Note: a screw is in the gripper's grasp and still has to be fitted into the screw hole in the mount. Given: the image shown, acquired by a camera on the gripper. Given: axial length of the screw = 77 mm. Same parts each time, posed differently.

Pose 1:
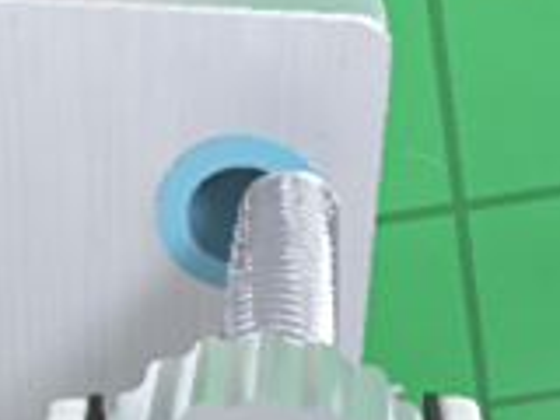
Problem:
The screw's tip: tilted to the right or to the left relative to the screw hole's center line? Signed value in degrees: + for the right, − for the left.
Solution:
3.2
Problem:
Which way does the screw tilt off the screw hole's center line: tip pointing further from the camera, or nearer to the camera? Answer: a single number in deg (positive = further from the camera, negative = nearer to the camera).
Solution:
0.1
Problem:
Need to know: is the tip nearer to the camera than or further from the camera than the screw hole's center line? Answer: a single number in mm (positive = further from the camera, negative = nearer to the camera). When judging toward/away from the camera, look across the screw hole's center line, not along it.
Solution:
-1.1
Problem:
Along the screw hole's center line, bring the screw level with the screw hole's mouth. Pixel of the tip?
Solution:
[289, 209]
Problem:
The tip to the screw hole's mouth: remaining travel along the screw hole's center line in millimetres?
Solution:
1.4 mm

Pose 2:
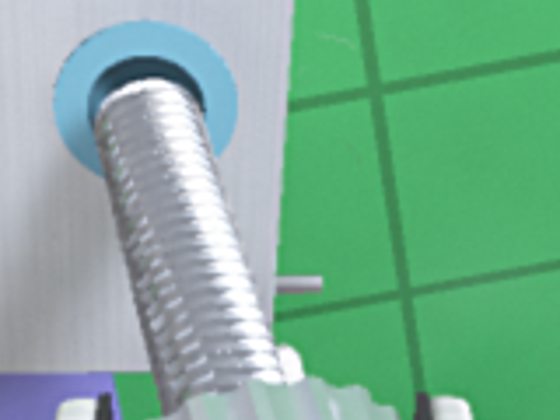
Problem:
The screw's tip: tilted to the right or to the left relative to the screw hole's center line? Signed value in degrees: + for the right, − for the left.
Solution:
-10.5
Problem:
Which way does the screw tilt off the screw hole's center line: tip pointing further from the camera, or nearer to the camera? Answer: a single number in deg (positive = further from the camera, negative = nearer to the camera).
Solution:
-12.4
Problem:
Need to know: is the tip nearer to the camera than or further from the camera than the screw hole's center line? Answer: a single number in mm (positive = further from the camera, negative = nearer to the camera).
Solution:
0.4
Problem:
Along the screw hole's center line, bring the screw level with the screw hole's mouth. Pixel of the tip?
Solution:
[146, 111]
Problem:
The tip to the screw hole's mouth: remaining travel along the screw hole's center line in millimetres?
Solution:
2.7 mm

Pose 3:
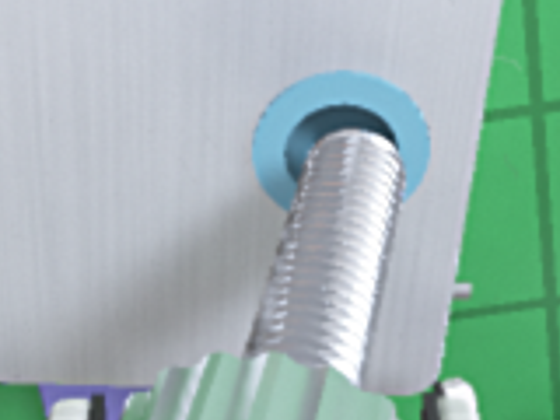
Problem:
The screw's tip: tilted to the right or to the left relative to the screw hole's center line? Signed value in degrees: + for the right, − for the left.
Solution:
11.3
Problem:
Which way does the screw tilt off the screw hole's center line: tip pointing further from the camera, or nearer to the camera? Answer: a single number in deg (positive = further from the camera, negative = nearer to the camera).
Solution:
1.3
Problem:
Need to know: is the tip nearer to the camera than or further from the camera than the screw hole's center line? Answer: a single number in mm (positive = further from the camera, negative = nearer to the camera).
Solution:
2.0
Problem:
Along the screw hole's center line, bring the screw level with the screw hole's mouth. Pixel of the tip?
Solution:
[355, 163]
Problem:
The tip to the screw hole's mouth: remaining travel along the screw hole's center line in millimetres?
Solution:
2.4 mm

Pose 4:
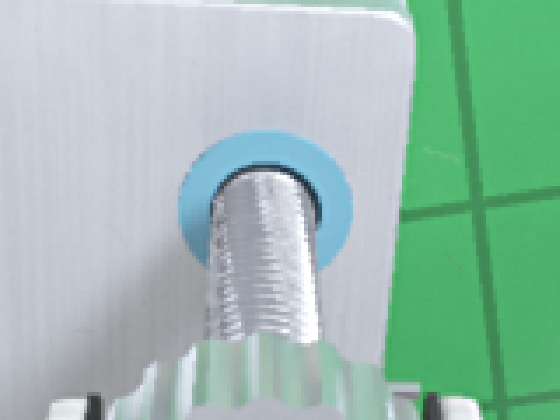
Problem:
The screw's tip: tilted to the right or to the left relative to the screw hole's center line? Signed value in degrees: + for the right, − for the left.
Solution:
0.0
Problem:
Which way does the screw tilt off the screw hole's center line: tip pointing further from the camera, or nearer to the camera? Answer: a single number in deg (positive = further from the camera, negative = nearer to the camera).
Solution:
0.2
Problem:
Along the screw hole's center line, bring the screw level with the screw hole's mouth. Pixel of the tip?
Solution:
[263, 213]
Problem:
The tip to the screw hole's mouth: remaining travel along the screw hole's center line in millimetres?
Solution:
0.4 mm

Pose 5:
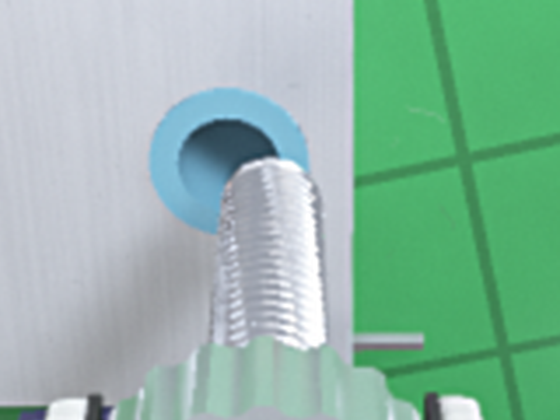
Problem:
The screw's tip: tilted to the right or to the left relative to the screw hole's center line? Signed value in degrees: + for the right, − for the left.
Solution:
-1.6
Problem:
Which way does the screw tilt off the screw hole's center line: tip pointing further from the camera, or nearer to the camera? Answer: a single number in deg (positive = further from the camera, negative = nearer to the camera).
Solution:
-1.5
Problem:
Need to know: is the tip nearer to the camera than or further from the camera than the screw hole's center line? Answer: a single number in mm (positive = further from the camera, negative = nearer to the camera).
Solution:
-4.8
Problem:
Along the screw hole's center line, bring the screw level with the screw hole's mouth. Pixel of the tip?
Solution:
[276, 145]
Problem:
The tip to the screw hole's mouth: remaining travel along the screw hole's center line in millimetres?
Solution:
21.3 mm

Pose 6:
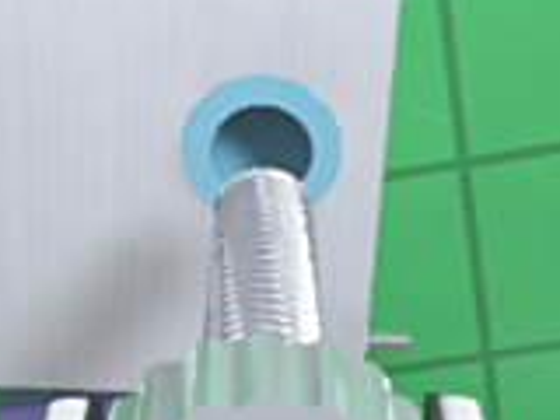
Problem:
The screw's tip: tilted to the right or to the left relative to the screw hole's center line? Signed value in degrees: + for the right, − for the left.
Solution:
-0.3
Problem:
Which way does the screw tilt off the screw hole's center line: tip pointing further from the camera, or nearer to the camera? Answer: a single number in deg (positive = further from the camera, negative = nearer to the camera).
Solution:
-0.5
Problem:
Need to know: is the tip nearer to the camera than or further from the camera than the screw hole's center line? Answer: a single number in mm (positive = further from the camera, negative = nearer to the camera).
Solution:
0.1
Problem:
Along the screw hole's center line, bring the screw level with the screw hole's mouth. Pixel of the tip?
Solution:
[263, 153]
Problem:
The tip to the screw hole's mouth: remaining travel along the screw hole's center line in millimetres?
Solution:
22.1 mm

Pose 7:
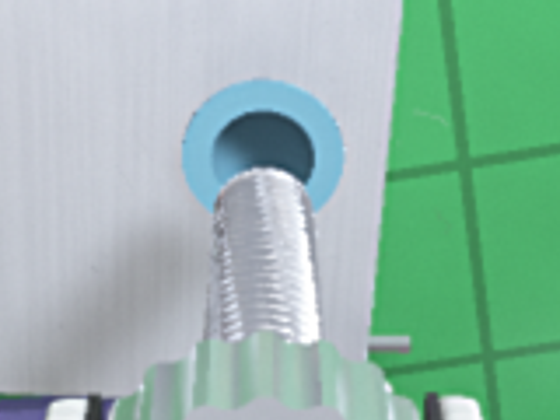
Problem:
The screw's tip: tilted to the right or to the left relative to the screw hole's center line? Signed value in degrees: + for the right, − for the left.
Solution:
0.0
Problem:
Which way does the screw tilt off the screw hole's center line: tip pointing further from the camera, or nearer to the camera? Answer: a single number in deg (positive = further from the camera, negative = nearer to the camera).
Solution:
0.0
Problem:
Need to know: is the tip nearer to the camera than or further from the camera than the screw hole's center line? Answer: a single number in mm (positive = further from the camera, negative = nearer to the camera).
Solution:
0.0
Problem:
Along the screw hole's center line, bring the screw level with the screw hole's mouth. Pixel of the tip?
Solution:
[263, 158]
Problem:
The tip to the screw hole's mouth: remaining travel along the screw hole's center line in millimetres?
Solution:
19.7 mm

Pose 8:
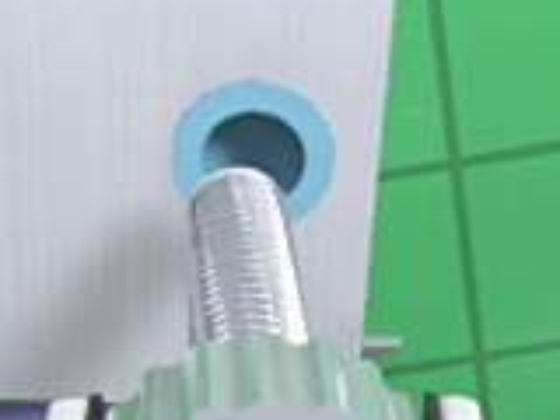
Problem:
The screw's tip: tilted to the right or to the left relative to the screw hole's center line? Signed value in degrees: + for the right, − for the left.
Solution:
-2.5
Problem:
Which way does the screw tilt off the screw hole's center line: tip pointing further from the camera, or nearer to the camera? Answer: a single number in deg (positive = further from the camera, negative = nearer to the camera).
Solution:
-0.1
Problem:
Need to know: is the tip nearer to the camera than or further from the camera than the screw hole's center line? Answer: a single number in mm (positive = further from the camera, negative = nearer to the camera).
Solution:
0.9
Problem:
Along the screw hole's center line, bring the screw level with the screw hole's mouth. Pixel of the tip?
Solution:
[237, 164]
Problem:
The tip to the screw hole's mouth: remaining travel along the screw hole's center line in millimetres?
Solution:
16.9 mm
